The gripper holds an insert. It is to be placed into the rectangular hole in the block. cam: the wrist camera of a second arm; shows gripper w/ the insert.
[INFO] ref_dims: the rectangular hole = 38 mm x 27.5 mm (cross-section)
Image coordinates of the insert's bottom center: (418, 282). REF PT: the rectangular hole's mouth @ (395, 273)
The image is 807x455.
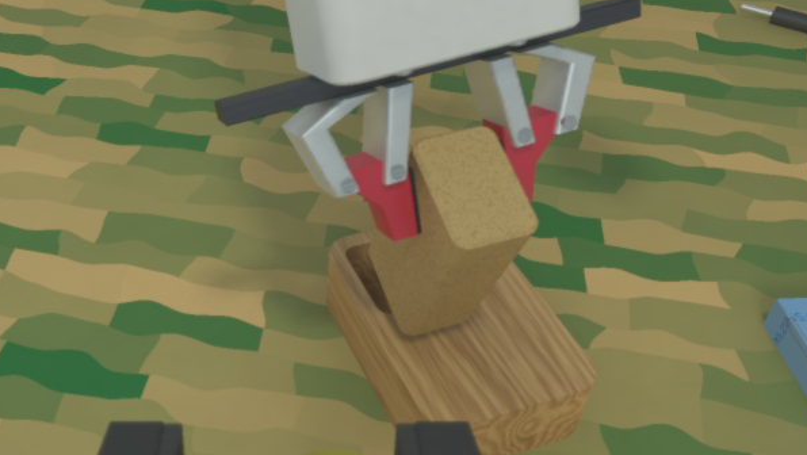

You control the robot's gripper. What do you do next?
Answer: Tilt the insert's rear end 10° to the left and 19° further from the camera, pivoting on its bottom. Move the insert 8.7 mm to the left and 15.9 mm further from the camera. Then slide it straight in.
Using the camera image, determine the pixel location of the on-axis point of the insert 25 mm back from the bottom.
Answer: (437, 248)
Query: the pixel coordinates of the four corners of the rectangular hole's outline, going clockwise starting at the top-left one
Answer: (341, 249), (406, 233), (451, 298), (382, 316)
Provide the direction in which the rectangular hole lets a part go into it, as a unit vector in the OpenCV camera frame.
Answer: [-0.02, 0.71, 0.70]
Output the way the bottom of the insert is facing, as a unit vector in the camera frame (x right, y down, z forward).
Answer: [-0.12, 0.42, 0.90]
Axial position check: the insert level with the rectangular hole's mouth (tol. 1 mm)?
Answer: No
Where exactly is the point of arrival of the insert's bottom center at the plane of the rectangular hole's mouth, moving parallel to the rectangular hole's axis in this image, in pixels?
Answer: (414, 306)
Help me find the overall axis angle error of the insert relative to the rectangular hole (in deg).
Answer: 21
